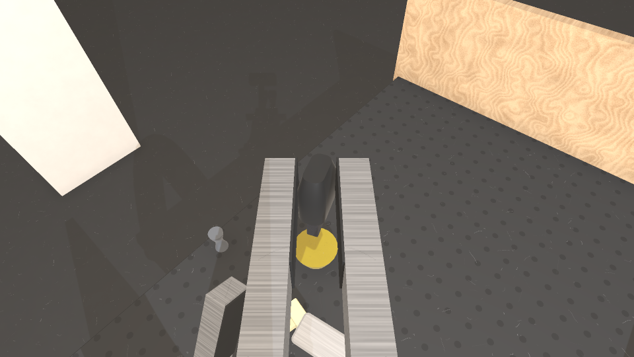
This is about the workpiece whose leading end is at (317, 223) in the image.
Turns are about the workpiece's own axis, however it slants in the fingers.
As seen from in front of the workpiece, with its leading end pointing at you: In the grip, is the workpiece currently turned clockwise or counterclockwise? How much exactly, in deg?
Counterclockwise, 19°

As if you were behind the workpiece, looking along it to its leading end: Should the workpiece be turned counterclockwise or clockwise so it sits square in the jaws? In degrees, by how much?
Counterclockwise, 19°

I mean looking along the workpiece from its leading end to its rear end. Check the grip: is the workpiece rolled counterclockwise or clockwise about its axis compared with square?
Counterclockwise

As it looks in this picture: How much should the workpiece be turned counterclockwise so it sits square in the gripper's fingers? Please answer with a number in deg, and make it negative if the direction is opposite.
19
